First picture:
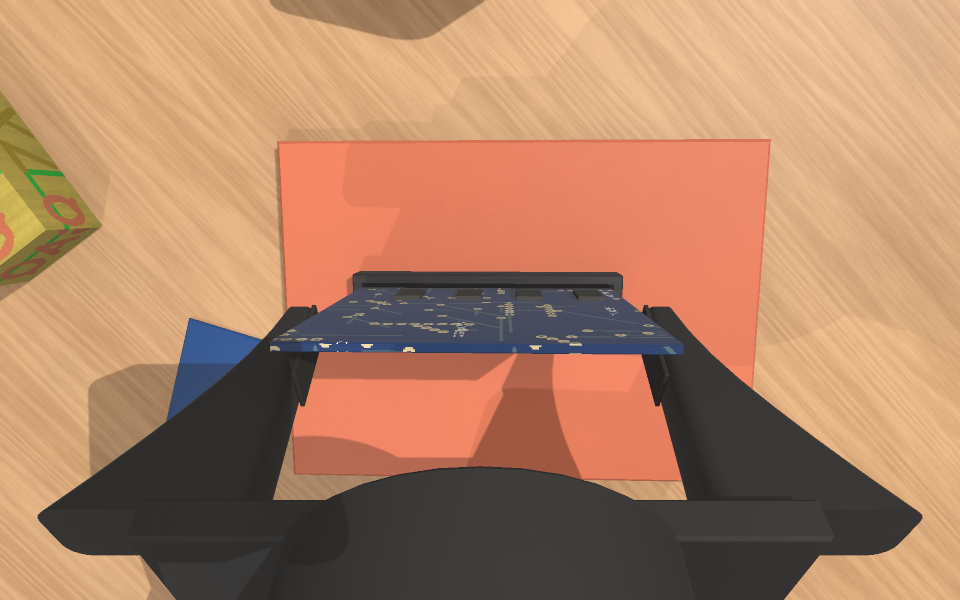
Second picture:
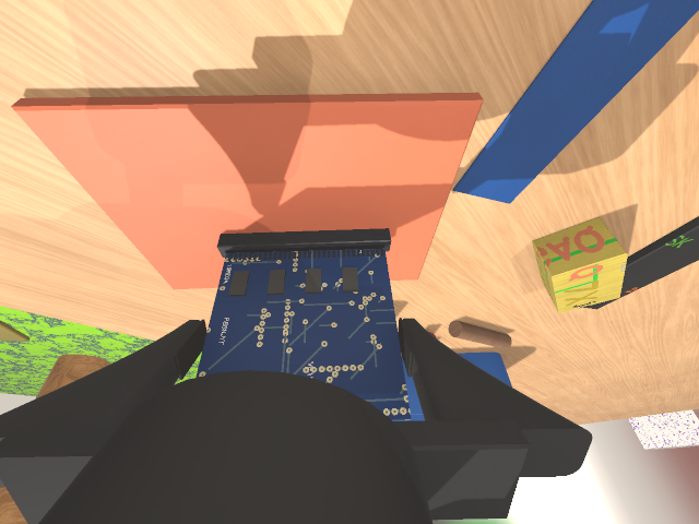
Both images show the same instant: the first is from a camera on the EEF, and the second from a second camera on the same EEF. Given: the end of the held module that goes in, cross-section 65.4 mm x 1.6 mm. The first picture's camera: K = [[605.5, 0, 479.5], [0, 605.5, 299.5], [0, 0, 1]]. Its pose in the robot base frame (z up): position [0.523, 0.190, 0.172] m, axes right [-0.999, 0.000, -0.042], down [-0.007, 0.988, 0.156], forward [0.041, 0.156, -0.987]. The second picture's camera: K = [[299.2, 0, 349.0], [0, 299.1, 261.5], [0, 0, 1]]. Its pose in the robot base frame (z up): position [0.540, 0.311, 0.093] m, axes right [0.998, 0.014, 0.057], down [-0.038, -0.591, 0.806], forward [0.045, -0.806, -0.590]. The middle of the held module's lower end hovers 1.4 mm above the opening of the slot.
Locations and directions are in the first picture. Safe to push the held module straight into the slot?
Yes. It's lined up and straight, so slide it straight in.
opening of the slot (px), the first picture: [486, 289]
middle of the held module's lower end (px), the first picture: [485, 291]
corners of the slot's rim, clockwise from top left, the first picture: [361, 282], [613, 284], [613, 295], [361, 293]
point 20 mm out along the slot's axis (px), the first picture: [483, 300]
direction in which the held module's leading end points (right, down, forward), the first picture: [0.03, -0.16, 0.99]
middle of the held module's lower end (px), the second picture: [306, 251]
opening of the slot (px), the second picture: [306, 249]
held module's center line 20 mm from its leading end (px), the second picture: [304, 293]
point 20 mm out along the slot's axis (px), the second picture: [304, 290]
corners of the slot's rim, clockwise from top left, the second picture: [224, 250], [385, 244], [384, 248], [226, 254]
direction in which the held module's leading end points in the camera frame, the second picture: [-0.05, -0.81, 0.59]
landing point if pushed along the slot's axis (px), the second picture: [306, 249]
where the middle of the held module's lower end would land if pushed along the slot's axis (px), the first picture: [485, 290]
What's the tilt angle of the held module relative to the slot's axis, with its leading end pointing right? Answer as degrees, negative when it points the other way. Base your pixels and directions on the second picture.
0.4
